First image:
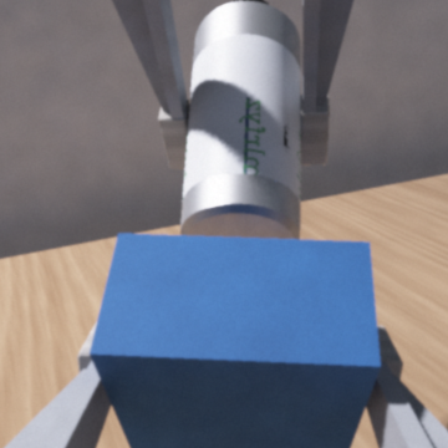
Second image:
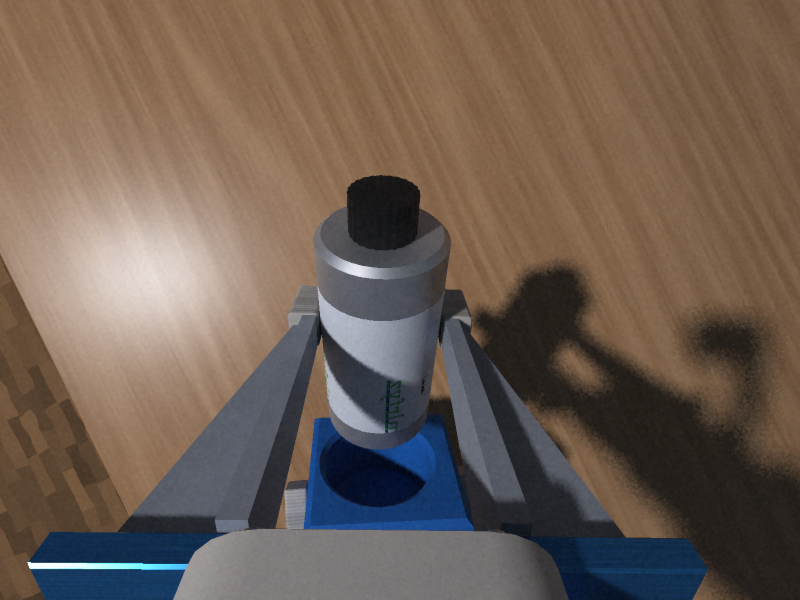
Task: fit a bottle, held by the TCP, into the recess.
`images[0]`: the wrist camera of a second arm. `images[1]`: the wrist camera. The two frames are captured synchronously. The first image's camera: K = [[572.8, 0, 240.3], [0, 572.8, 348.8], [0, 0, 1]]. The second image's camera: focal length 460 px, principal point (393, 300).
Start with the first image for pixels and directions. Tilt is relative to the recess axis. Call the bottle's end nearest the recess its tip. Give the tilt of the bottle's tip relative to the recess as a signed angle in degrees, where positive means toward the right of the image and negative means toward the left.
+2°
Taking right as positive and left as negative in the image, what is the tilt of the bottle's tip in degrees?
2°
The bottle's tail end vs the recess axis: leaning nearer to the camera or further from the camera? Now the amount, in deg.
nearer, 15°
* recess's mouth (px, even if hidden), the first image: (235, 310)
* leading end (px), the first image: (240, 242)
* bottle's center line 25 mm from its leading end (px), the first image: (242, 175)
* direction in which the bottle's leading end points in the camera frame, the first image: [-0.03, 0.95, -0.31]
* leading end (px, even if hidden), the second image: (378, 408)
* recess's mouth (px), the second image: (377, 458)
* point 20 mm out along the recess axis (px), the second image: (378, 421)
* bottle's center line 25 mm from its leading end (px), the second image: (379, 366)
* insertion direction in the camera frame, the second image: [-0.03, 0.90, 0.44]
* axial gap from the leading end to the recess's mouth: 27 mm
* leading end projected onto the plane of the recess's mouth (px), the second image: (377, 459)
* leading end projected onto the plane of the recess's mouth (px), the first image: (234, 309)
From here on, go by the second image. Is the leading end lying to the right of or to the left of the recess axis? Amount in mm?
0 mm
